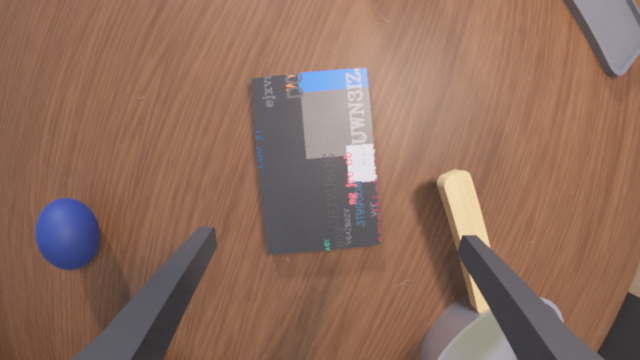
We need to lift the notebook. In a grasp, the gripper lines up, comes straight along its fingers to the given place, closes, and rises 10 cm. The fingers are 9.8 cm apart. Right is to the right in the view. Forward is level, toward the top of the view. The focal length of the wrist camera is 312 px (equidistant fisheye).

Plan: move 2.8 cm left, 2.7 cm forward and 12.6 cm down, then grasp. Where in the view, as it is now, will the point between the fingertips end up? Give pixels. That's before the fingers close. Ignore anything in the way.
(293, 161)

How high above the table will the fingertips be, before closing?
0.7 cm

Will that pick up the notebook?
No

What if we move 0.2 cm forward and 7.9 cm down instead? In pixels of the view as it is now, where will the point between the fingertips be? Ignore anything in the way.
(332, 203)

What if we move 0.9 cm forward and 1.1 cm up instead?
(344, 226)
